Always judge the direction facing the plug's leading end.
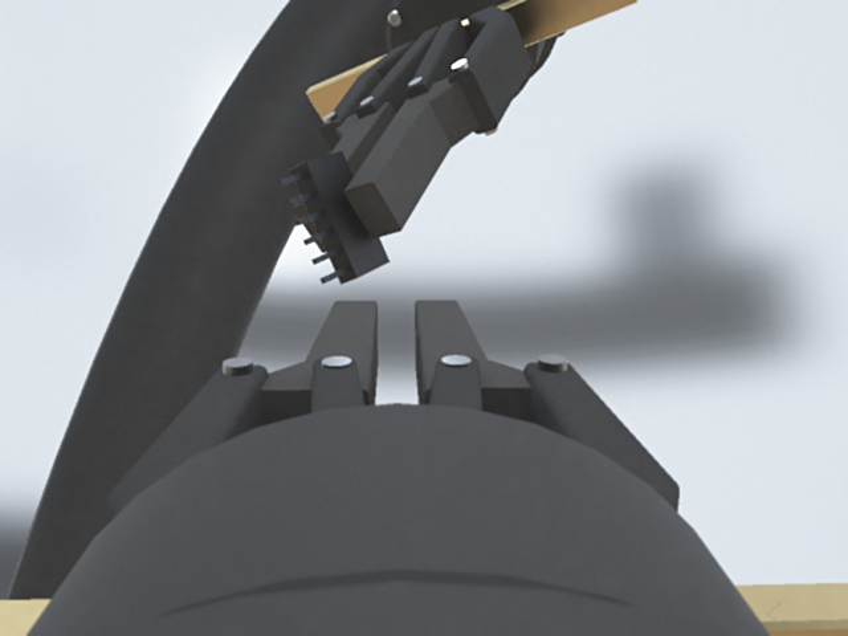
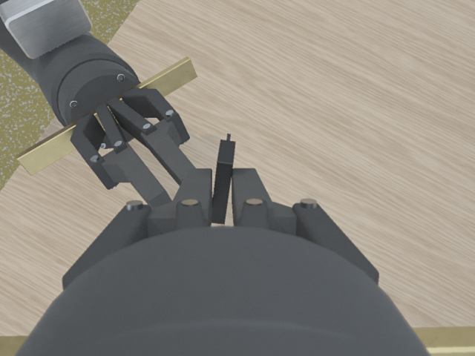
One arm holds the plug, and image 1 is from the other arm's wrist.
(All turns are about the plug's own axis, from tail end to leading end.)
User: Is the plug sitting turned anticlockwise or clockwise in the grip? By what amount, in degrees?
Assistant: 6° anticlockwise

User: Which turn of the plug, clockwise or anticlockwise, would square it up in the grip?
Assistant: clockwise

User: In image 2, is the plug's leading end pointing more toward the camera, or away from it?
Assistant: away
